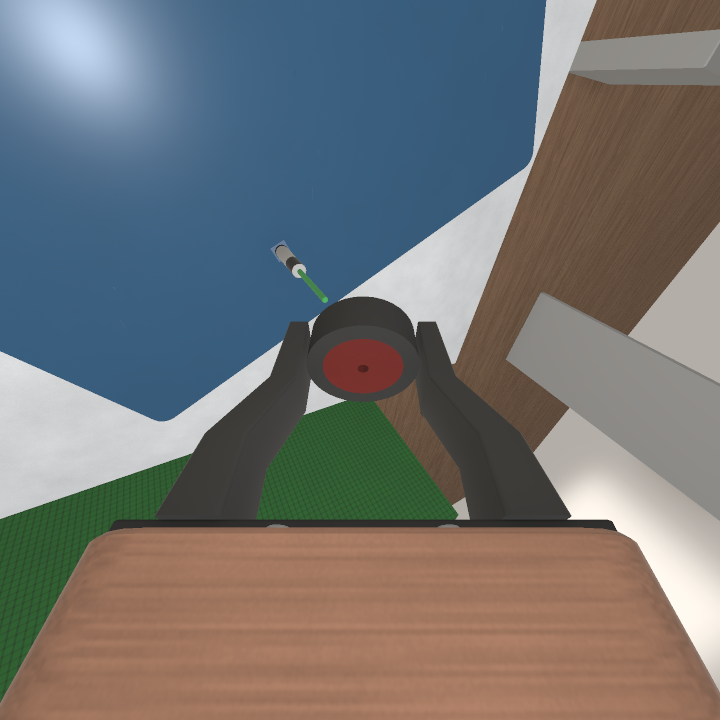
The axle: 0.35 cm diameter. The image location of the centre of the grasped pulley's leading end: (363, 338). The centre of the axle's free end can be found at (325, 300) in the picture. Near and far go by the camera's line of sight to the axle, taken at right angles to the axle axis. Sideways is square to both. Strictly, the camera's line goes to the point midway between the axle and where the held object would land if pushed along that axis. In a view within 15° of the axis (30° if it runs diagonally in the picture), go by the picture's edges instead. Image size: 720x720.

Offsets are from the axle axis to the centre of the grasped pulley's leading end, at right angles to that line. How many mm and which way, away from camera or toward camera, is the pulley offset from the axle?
3.7 mm toward the camera.

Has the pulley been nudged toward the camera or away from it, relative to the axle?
Toward it

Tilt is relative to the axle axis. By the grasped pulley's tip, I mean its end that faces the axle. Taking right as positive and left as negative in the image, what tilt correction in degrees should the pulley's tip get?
-27°

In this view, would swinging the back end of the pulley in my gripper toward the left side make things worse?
Yes
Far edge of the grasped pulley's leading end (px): (385, 367)
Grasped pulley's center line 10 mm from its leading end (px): (363, 354)
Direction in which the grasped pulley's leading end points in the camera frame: [0.00, -0.72, 0.70]
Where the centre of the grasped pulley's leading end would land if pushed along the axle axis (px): (323, 294)
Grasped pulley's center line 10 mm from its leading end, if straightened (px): (374, 350)
